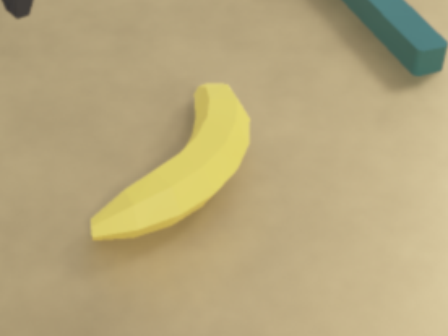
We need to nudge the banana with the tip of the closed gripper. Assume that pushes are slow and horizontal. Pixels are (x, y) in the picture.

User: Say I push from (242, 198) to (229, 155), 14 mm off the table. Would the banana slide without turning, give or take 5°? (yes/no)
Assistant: no
